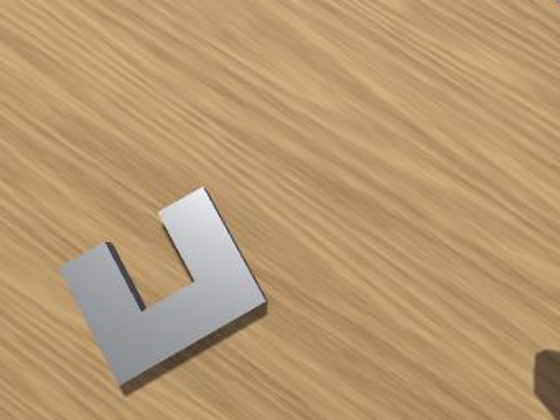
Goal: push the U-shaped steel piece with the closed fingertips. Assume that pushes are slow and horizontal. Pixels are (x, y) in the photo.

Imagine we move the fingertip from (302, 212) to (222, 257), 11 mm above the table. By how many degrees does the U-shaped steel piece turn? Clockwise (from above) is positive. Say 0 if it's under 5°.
0
